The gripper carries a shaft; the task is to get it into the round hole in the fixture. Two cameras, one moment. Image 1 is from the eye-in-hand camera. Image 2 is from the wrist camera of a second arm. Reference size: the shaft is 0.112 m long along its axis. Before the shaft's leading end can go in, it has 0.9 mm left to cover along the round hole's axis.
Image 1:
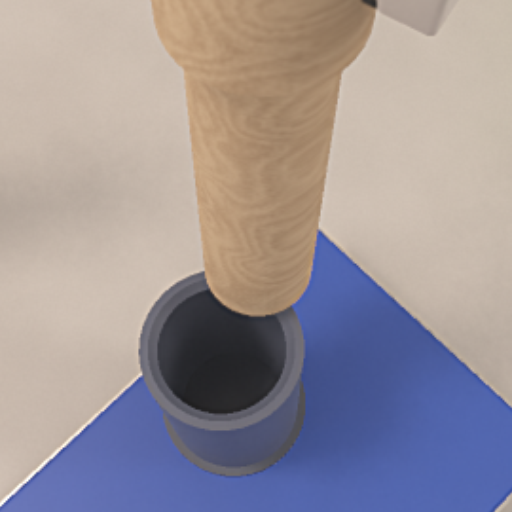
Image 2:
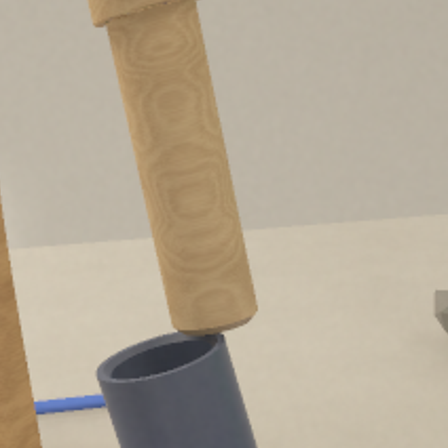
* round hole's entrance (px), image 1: [221, 347]
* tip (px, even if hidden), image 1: [257, 270]
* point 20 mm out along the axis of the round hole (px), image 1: [214, 318]
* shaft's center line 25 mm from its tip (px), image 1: [259, 209]
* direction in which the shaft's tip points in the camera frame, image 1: [0.02, 0.42, 0.91]
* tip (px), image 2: [216, 325]
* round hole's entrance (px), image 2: [159, 354]
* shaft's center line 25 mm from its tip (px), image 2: [195, 225]
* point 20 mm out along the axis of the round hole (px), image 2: [134, 277]
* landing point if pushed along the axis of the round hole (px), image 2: [217, 328]
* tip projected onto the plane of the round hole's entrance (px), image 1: [257, 271]

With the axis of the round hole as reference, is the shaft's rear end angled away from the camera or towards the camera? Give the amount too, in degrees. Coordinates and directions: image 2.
3.1° away

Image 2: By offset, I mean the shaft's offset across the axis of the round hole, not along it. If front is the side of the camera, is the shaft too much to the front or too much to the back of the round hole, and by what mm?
Too much to the back, 7.4 mm.

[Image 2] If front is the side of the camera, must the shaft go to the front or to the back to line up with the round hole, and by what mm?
To the front, 7.4 mm.

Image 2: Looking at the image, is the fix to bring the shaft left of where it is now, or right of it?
The fix is to bring it left.

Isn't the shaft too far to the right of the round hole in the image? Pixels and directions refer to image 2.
Yes

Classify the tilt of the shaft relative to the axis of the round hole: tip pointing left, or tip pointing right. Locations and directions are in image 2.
left

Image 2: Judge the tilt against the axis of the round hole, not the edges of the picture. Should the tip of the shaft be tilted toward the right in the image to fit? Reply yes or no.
yes

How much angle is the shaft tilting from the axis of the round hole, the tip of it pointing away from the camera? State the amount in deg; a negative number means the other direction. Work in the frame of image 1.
-5.0

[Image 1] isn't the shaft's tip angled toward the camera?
yes
